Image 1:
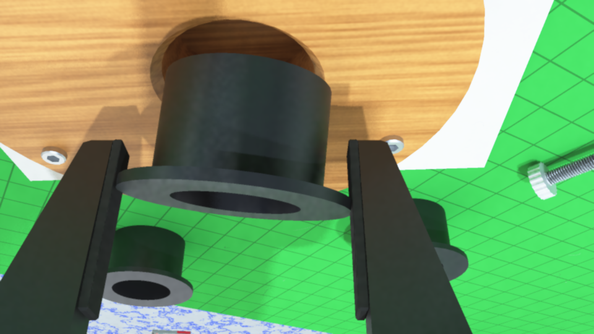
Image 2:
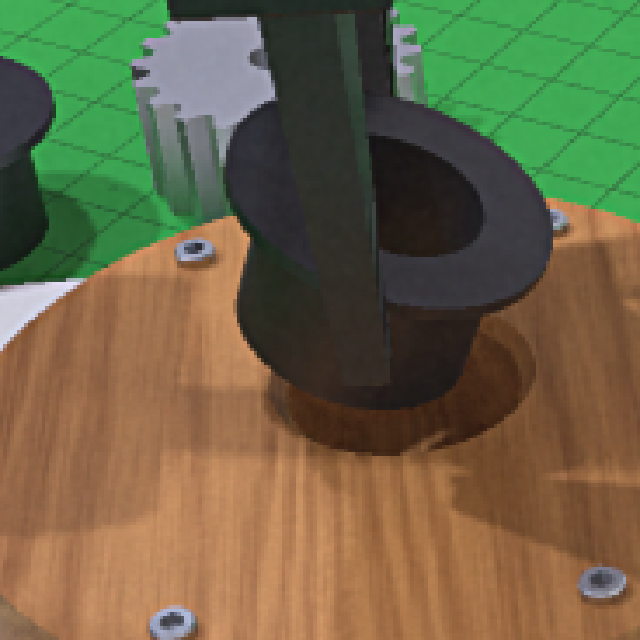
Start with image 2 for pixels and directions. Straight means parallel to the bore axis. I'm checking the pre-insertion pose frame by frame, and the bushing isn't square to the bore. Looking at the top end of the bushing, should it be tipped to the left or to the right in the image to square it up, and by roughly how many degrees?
To the left, about 19°
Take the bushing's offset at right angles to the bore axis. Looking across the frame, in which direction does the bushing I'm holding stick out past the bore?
To the left.
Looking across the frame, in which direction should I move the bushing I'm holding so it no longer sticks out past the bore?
To the right.
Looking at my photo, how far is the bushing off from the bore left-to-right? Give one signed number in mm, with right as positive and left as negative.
-6 mm
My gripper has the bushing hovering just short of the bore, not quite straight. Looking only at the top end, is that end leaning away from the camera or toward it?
Toward the camera.
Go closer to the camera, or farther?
Closer.
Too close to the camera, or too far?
Too far.
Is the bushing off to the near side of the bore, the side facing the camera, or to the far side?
far
